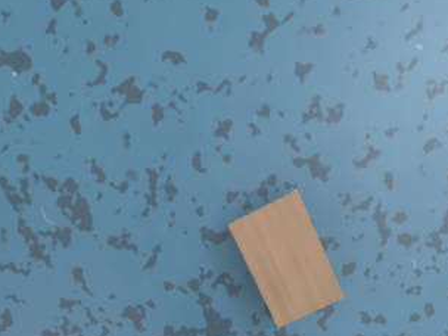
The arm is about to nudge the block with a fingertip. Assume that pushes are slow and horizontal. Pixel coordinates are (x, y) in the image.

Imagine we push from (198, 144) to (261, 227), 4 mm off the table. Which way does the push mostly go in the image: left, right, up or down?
down

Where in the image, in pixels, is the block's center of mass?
(285, 259)

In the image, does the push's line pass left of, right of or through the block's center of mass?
Through it

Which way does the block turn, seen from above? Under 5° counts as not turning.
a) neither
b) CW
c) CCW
a
